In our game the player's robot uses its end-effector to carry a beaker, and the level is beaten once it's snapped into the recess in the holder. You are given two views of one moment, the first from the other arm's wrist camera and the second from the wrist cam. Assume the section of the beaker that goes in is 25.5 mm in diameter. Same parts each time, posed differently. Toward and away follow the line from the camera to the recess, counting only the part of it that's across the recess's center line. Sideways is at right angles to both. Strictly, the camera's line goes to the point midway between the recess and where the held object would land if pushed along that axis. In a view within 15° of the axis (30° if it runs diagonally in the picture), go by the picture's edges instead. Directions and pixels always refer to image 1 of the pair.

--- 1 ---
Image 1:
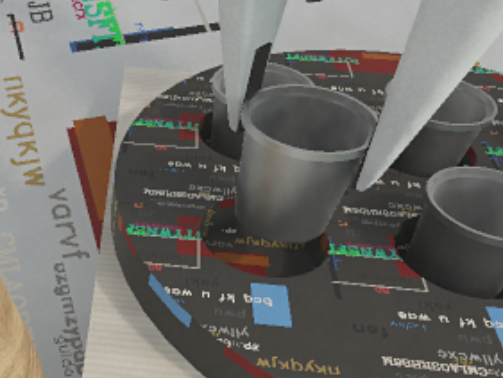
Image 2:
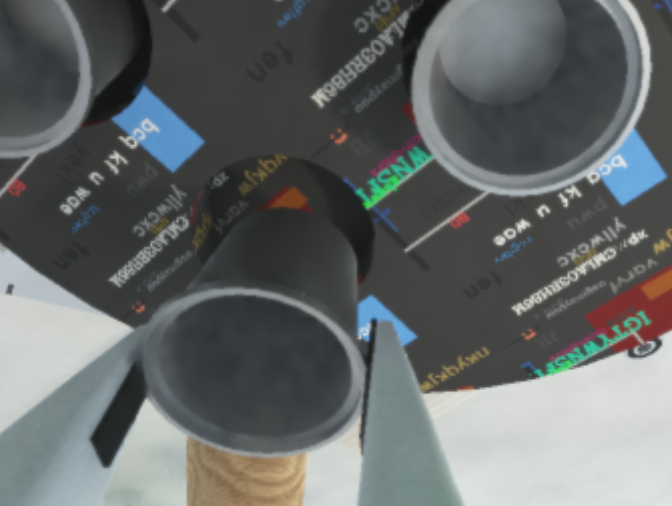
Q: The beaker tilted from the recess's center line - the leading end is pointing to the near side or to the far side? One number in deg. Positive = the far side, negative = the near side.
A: 0
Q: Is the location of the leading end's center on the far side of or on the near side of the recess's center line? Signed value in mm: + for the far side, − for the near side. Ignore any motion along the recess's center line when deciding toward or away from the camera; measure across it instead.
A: -1
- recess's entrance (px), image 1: (263, 234)

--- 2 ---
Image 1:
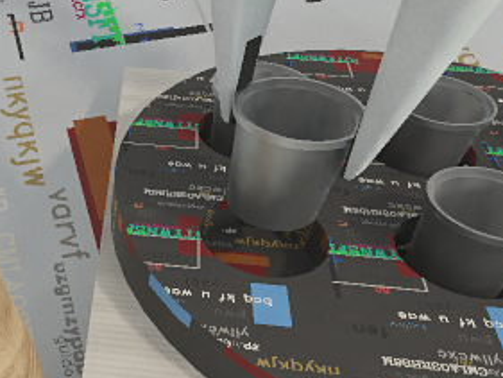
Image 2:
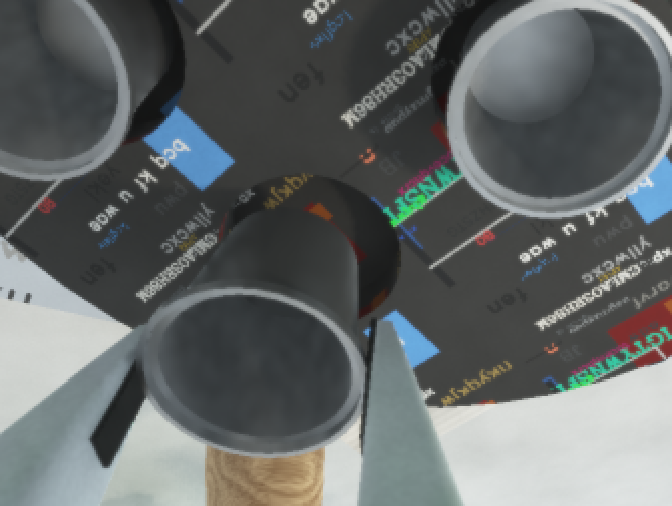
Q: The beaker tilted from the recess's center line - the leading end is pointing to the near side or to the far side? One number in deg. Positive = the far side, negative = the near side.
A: 0
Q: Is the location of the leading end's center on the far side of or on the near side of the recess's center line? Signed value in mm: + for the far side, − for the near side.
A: 4
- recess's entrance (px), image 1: (263, 234)

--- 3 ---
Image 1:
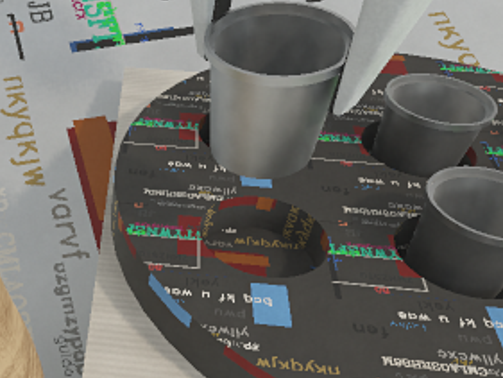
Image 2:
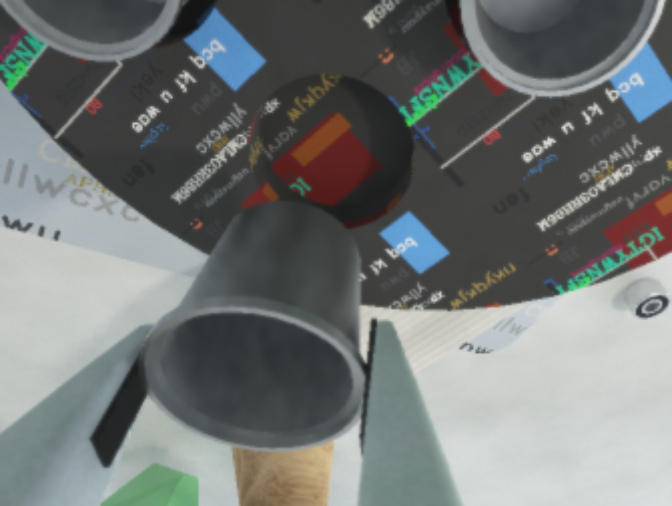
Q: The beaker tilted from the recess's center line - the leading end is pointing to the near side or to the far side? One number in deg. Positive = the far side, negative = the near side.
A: 6
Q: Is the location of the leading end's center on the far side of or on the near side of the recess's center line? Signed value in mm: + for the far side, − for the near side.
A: -4
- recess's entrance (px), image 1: (263, 234)

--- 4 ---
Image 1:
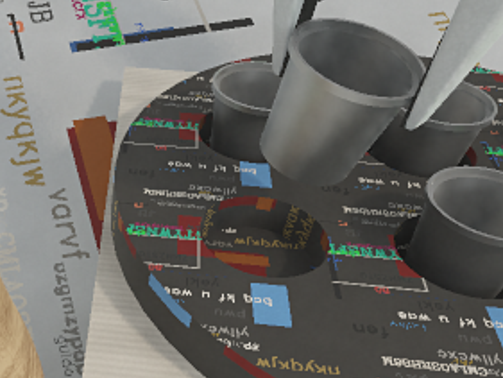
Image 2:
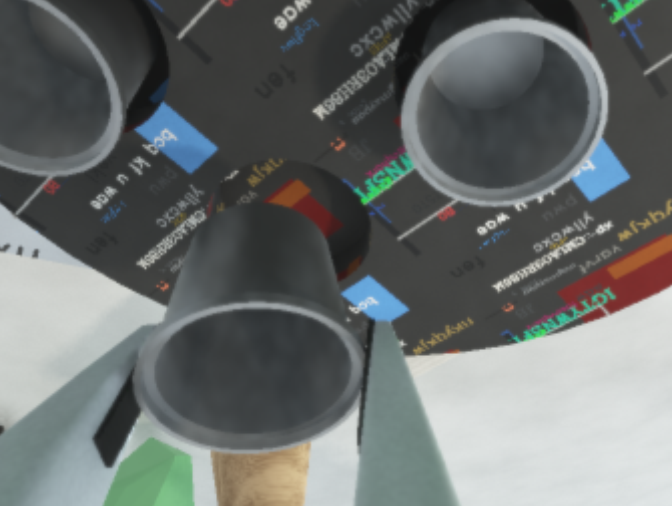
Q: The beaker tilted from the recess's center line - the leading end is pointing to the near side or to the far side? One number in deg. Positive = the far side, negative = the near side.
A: 4
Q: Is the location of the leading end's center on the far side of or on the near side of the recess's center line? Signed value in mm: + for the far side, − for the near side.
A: 10
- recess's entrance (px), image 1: (263, 234)
